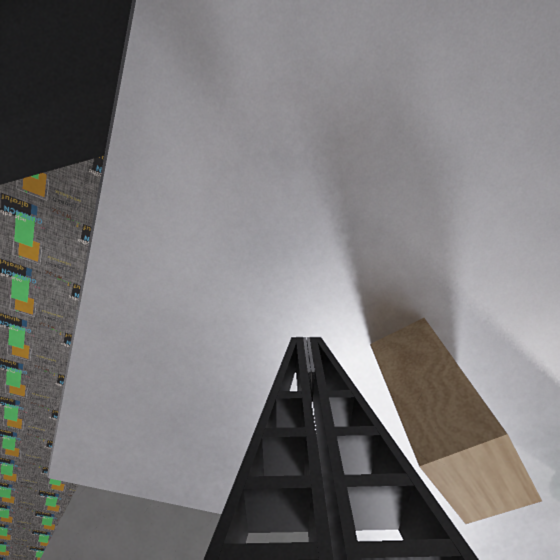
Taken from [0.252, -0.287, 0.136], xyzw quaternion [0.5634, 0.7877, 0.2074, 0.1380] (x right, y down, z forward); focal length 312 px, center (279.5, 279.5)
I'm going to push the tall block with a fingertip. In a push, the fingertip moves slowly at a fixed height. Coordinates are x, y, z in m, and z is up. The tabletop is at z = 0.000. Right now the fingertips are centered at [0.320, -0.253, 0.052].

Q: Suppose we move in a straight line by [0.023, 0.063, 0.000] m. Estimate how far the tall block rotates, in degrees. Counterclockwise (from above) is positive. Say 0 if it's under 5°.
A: 0
